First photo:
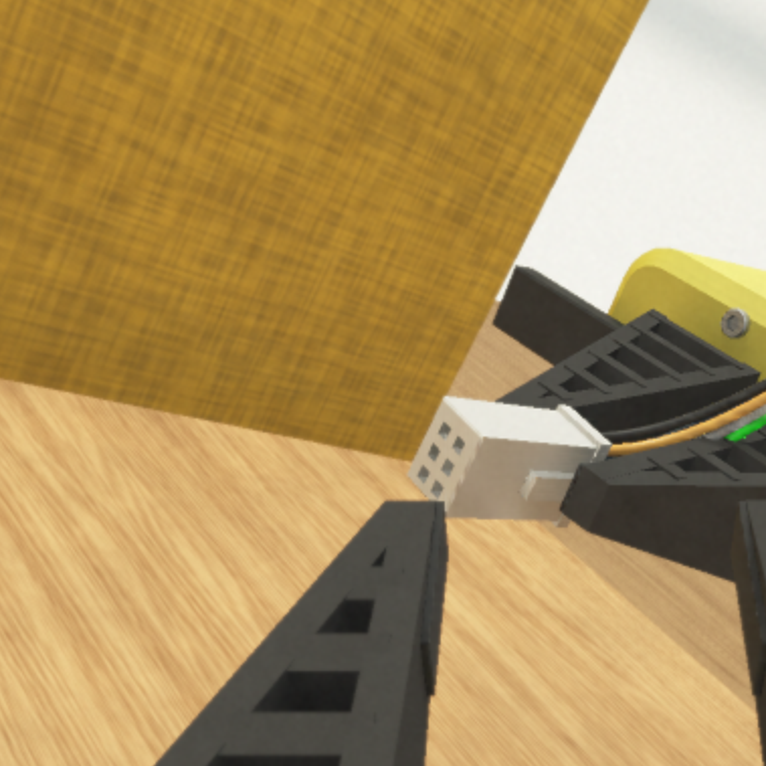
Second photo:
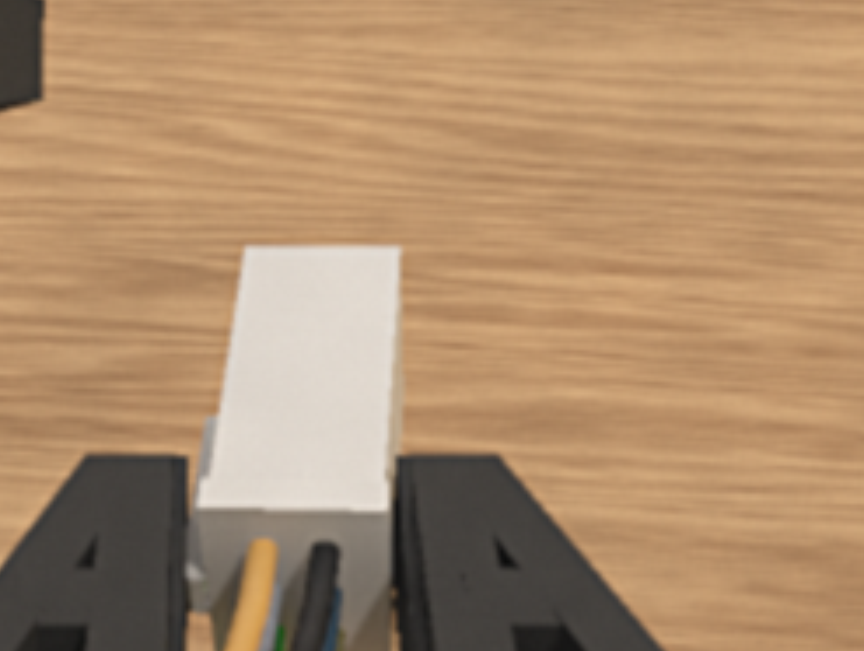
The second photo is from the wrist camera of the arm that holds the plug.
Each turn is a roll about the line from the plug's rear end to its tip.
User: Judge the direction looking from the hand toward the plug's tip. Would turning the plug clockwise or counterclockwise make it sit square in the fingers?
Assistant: clockwise
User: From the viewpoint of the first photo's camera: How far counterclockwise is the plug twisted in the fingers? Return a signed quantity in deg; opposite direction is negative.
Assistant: -4
